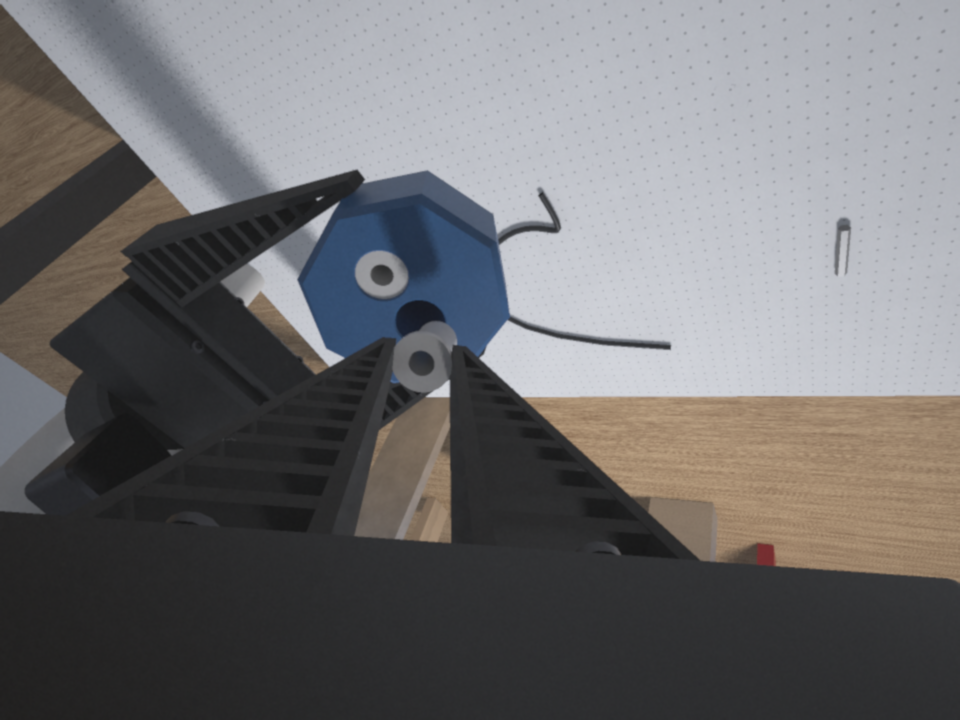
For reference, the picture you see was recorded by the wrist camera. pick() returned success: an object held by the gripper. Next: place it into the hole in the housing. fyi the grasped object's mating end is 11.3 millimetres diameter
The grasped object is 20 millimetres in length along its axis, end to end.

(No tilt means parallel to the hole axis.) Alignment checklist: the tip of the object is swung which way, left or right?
right
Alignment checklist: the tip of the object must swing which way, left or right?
left
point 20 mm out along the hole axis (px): [414, 360]
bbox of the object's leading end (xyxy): [417, 321, 456, 359]
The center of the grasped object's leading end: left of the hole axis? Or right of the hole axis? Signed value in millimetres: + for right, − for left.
5
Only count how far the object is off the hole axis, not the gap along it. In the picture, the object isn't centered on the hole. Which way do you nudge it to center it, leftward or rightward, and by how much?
Leftward, 5 mm
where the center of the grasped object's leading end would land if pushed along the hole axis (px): [438, 323]
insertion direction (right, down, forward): [-0.02, -0.55, 0.83]
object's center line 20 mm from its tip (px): [421, 363]
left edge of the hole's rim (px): [395, 319]
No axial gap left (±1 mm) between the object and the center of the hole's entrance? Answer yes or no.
no
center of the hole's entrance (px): [420, 322]
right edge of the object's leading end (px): [456, 344]
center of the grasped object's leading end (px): [437, 340]
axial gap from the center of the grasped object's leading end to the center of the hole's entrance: 9 mm
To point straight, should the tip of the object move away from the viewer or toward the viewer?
toward
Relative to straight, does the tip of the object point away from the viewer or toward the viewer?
away
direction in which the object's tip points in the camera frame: [0.11, -0.30, 0.95]
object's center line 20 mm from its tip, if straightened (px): [433, 383]
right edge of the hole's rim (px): [445, 326]
